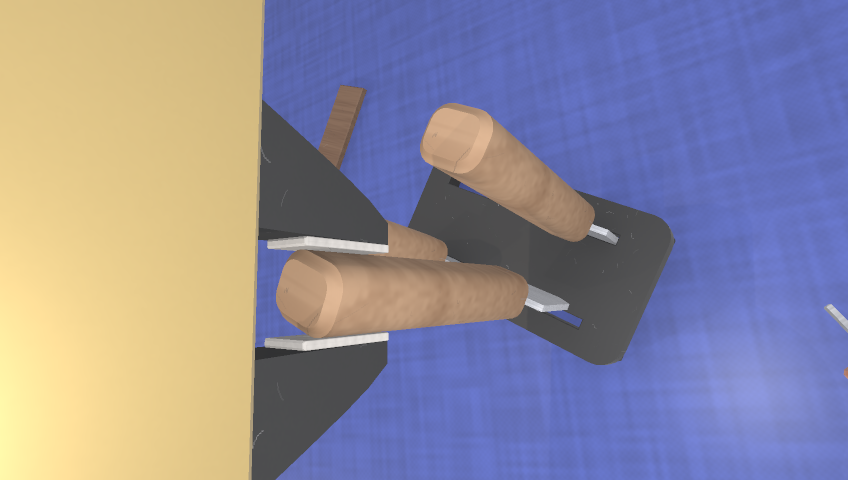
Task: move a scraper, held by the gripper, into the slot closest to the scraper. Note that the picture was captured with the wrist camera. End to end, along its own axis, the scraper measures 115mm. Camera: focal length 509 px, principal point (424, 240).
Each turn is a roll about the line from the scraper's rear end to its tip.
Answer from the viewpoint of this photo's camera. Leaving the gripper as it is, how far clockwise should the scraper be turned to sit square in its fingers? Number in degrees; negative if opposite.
-22.5

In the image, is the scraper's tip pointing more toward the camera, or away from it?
Away

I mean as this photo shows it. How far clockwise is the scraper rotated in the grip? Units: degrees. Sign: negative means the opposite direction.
22.5
